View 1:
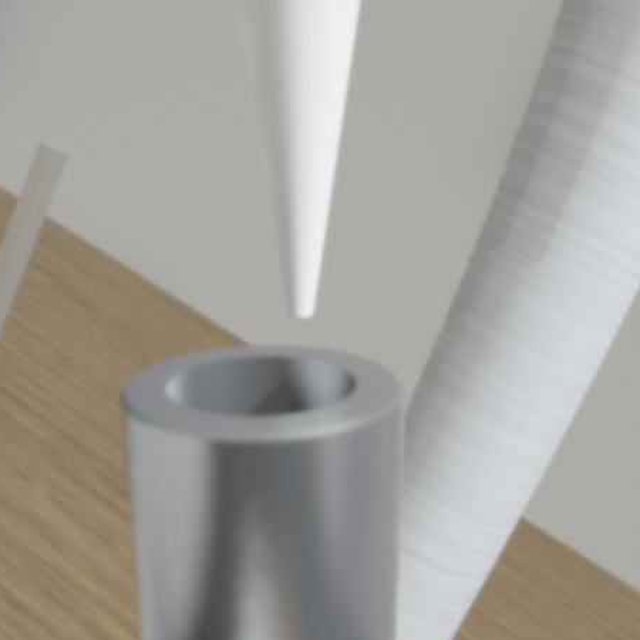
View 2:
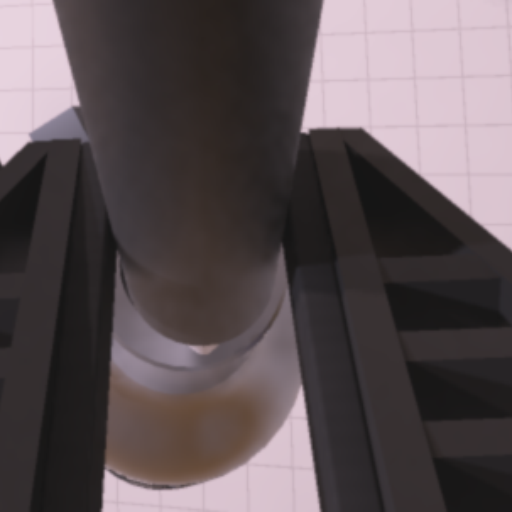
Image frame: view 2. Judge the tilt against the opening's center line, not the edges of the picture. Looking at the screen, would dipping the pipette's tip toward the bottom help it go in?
No
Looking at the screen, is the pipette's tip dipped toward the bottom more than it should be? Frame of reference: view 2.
Yes
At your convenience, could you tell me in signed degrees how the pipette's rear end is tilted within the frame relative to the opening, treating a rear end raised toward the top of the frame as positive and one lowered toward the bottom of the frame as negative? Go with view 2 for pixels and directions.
+4.5°
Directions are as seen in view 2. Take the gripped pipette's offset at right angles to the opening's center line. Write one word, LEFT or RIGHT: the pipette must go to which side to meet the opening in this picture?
LEFT
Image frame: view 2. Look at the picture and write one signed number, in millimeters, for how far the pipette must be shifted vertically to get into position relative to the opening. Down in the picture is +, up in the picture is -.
-7.9 mm
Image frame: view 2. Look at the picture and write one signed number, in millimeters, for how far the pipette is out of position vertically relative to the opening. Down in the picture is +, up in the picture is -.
+7.9 mm
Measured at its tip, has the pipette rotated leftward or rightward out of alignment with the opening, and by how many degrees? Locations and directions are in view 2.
Rightward, 3.1°
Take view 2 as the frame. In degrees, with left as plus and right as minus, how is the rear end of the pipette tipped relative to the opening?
+3.1°
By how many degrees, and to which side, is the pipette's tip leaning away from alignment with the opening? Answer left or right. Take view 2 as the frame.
3.1 degrees, right
